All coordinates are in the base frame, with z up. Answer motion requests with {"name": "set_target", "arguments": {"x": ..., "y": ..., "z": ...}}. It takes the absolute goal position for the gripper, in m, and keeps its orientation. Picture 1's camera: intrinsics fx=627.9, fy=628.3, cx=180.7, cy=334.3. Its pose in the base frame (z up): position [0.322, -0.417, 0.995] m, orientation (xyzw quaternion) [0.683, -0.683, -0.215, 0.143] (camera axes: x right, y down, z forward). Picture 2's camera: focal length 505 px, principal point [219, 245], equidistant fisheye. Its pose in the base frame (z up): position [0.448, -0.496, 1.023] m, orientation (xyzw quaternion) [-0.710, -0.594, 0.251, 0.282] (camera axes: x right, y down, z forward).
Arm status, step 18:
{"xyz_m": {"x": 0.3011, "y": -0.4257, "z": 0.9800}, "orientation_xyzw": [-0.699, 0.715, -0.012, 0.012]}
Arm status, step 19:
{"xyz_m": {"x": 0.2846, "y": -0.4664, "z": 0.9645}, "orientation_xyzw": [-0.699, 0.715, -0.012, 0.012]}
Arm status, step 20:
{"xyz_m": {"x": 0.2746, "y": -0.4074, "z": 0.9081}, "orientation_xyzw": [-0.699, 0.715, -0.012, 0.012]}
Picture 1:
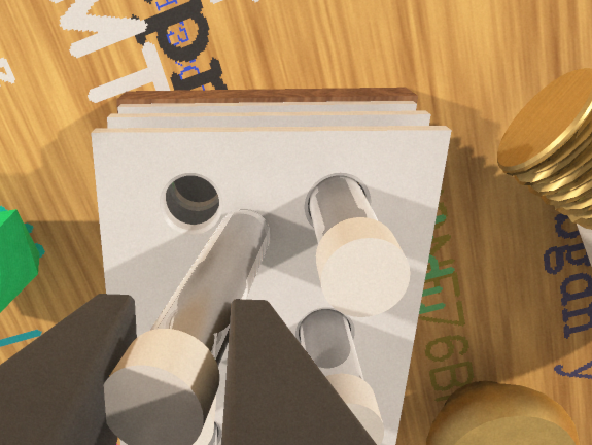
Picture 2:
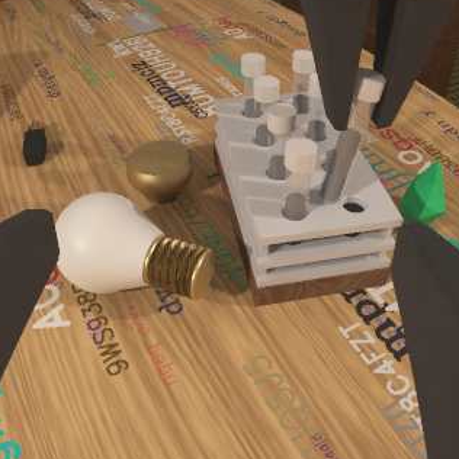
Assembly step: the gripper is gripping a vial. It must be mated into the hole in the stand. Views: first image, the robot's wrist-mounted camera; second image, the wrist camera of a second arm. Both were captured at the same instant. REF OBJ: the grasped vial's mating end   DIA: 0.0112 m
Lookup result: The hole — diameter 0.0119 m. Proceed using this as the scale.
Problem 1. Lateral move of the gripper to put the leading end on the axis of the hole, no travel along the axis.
{"name": "set_target", "arguments": {"x": 0.2804, "y": -0.3960, "z": 0.9081}}
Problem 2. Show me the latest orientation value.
[-0.699, 0.715, -0.012, 0.012]
